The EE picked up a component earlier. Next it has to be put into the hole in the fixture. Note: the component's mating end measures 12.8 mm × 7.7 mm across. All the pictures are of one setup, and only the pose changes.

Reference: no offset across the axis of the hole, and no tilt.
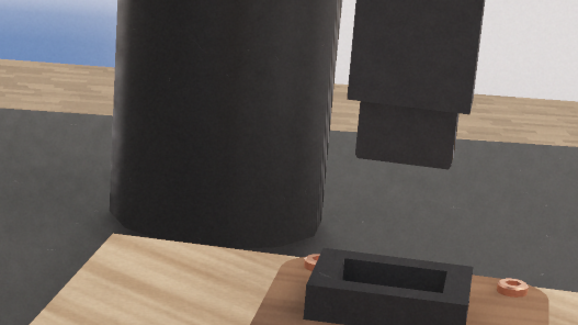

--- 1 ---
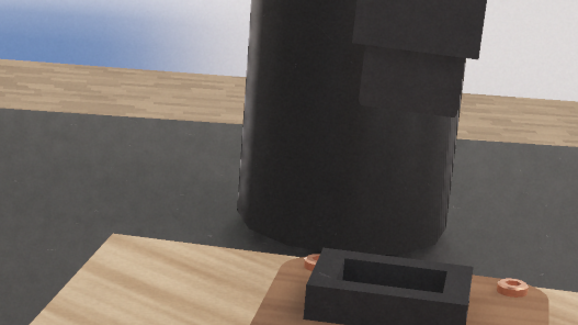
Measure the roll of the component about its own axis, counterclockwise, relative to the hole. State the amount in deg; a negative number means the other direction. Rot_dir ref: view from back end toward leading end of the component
+4

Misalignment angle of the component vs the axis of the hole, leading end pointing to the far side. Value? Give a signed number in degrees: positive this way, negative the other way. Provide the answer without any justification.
-2

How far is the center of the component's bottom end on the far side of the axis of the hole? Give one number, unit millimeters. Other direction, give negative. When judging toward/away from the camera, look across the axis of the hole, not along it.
-3.3
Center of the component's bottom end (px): (408, 106)
